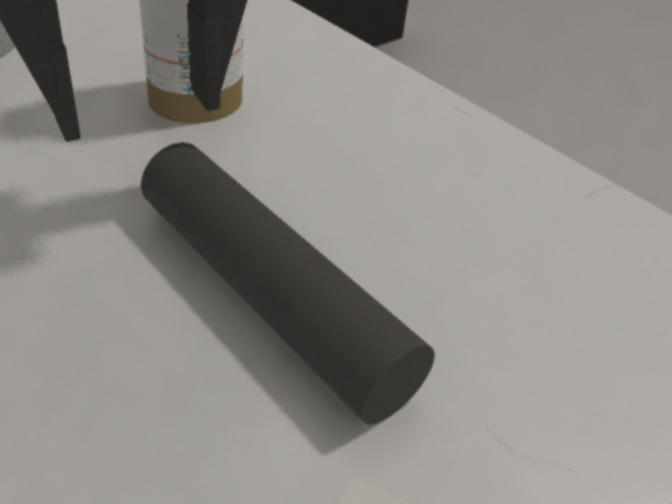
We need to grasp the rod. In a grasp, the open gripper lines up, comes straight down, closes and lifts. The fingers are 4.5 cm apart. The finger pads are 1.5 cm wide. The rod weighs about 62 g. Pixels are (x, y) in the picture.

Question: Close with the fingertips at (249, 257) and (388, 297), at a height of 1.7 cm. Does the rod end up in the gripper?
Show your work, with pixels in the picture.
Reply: Way in: a finger hits the rod at (251, 217).
Answer: No.
